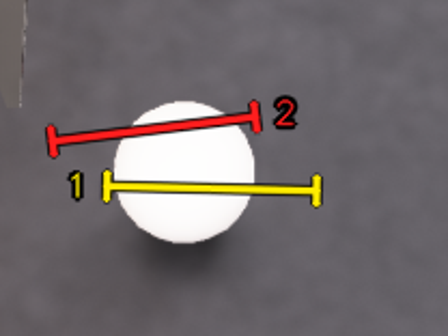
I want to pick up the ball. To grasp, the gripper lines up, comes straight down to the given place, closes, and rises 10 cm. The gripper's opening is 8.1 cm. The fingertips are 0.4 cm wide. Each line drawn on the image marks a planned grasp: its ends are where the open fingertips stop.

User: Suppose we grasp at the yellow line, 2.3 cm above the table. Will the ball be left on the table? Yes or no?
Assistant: No
